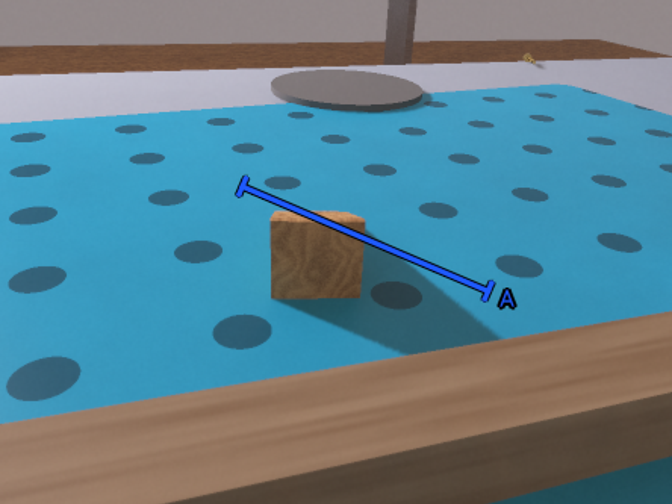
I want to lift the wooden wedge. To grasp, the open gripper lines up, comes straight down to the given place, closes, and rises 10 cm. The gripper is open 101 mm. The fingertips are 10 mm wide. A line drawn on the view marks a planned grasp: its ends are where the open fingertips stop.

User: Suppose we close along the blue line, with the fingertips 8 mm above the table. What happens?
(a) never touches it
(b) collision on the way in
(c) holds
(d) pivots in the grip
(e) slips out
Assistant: e
